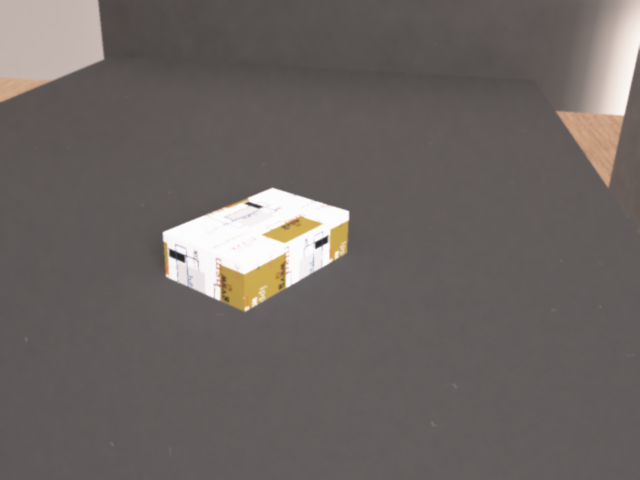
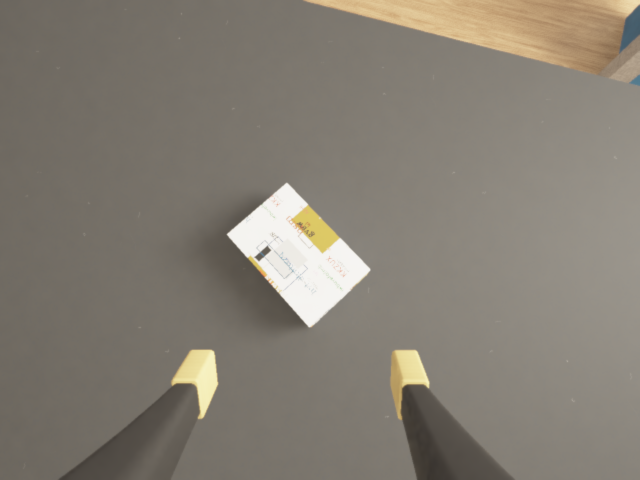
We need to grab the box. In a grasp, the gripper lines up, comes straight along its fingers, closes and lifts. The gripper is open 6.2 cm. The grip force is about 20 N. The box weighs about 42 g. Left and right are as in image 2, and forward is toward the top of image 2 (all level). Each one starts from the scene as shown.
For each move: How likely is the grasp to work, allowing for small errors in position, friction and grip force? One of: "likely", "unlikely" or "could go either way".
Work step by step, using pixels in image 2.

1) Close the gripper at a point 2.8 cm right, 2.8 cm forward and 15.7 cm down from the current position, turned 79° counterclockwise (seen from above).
Open fingertips: (347, 349) and (361, 269)
Their height above the table: 1.4 cm
Way in: a finger hits the box at (366, 266).
Answer: unlikely

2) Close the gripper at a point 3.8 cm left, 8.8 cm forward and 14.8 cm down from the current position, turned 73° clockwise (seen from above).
Open fingertips: (259, 196) and (280, 268)
Their height above the table: 2.3 cm
Way in: a finger hits the box at (267, 273).
Answer: unlikely
